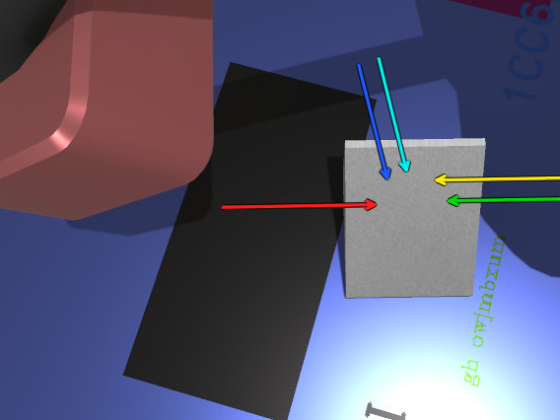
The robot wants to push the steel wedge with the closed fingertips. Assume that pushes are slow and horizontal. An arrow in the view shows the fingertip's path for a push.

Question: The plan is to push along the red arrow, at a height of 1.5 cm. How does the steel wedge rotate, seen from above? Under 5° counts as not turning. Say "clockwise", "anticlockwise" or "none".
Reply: none
